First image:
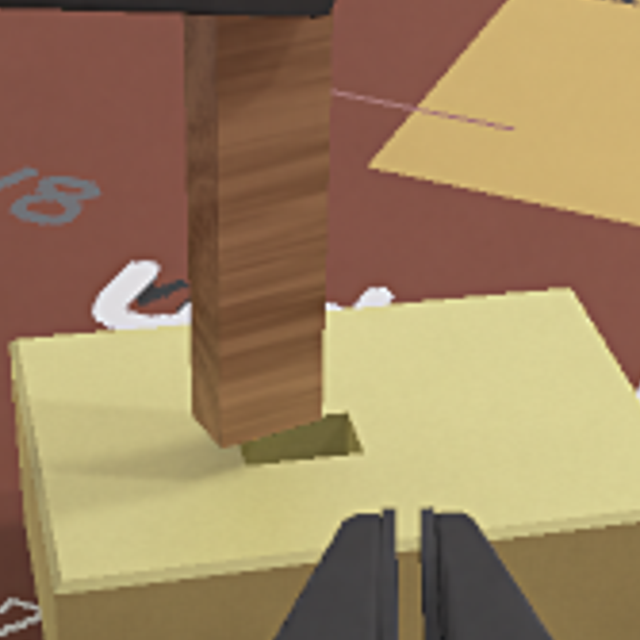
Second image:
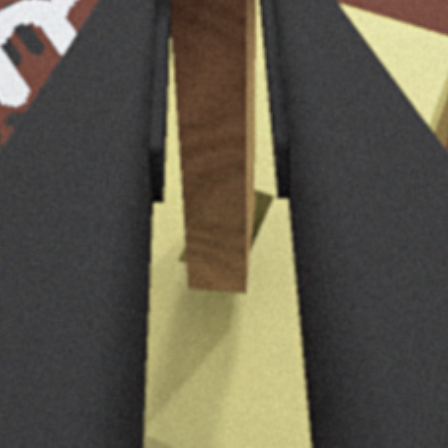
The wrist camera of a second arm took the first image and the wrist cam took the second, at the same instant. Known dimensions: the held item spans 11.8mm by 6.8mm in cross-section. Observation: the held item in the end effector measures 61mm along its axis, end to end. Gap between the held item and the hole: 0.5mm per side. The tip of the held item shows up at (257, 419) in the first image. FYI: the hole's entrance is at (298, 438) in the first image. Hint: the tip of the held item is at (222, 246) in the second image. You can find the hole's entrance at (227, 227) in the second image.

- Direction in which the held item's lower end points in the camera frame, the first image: [-0.06, 0.80, 0.59]
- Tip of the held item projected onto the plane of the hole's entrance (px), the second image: (222, 263)
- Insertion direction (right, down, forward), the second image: [0.00, 0.68, 0.73]
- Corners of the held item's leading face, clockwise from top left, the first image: (191, 417), (291, 389), (322, 421), (221, 451)
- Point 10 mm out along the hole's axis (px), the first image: (299, 360)
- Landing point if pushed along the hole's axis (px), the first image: (257, 450)
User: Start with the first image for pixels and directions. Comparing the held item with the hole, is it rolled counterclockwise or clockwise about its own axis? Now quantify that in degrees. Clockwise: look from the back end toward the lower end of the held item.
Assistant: 17° counterclockwise
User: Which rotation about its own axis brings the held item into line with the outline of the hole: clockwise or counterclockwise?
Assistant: Clockwise
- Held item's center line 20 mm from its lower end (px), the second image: (219, 154)
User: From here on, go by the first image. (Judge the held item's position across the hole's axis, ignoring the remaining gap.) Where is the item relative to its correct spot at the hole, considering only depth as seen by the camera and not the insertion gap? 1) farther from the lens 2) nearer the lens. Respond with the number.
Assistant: 2
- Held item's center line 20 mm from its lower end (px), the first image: (257, 252)
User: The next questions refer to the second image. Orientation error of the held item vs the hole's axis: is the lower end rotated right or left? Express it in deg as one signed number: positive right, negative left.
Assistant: 0
